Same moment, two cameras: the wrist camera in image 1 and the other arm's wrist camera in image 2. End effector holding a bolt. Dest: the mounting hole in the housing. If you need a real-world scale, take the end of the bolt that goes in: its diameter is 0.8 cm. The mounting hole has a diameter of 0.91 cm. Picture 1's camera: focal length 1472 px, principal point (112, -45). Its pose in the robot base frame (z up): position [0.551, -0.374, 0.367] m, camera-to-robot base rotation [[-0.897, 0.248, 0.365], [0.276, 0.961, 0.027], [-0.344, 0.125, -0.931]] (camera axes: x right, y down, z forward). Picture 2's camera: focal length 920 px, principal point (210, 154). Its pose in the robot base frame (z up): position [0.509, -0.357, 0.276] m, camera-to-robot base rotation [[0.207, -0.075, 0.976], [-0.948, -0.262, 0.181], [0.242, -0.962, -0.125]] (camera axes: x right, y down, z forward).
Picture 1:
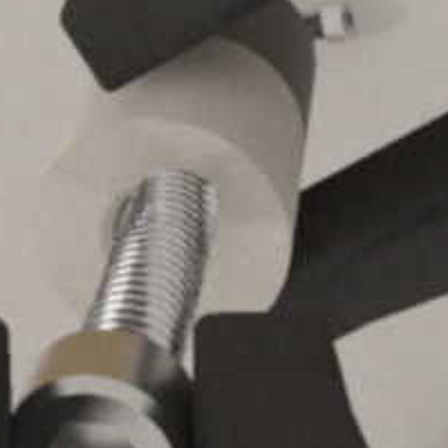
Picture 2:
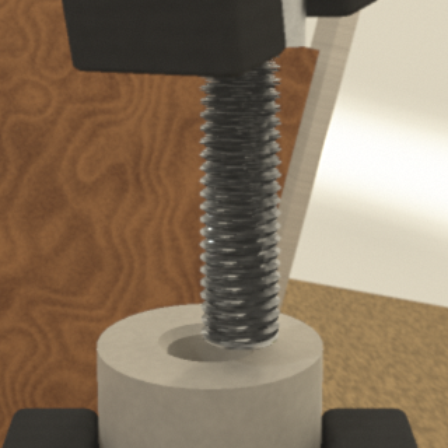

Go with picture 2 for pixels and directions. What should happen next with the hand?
Shift the bolt 3 mm left and 4 mm away from the camera. Then slide it straight in.
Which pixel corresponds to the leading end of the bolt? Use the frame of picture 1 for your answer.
(177, 203)
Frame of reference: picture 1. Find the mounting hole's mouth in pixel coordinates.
(159, 238)
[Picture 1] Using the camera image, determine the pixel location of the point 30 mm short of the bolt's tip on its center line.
(110, 414)
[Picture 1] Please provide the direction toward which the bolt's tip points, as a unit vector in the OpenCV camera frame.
[0.20, -0.33, 0.92]
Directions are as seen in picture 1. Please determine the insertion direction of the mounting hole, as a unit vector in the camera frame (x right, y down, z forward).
[0.18, -0.32, 0.93]
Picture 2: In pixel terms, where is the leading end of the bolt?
(240, 337)
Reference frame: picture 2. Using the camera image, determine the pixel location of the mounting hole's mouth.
(209, 341)
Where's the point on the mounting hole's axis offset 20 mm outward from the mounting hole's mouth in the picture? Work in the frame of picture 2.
(209, 153)
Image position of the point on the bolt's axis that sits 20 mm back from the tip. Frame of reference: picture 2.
(240, 139)
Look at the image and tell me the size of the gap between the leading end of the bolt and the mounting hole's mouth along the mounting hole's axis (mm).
2 mm
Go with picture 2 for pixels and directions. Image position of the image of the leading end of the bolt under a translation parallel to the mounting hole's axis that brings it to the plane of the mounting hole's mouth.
(240, 357)
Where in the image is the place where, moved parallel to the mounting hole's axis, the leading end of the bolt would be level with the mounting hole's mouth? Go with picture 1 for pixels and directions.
(181, 192)
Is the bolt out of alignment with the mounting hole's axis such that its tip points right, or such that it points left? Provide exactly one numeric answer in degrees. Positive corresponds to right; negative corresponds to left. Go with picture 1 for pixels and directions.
0
